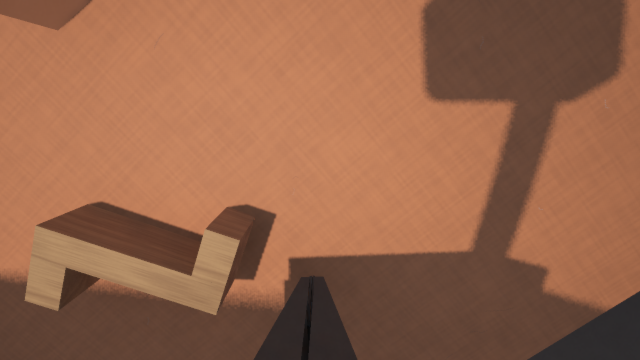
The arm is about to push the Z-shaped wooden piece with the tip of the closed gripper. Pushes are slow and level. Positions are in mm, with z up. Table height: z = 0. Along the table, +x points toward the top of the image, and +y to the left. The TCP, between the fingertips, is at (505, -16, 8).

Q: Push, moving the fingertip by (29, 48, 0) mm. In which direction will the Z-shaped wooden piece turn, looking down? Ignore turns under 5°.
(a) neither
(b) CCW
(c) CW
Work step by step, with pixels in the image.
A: The push goes from (313, 285) to (216, 231).
In the image, it goes mostly left.
The center of mass is at (147, 255). Projected to the push's height, it's at (155, 249).
The push's line passes above the center of mass.
Pushing left, above the center of mass, turns it counterclockwise.
Answer: b
